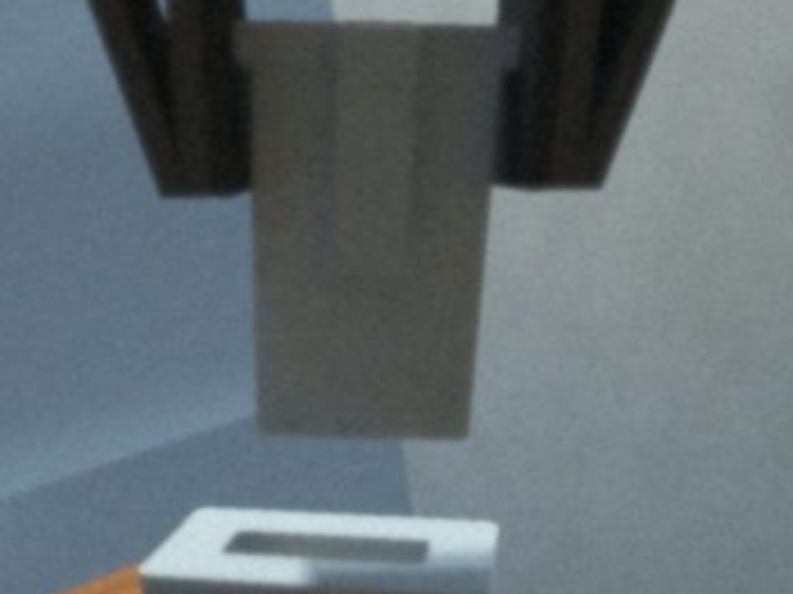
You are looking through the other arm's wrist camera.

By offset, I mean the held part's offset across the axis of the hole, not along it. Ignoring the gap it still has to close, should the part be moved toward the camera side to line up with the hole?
Yes

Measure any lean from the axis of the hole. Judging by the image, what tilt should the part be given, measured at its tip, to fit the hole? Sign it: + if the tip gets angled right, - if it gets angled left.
2.0°

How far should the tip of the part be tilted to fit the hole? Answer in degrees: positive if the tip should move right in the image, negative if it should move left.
+2.0°

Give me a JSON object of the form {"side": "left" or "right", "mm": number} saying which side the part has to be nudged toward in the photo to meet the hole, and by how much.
{"side": "left", "mm": 2.8}

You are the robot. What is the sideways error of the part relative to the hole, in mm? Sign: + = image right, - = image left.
+2.8 mm
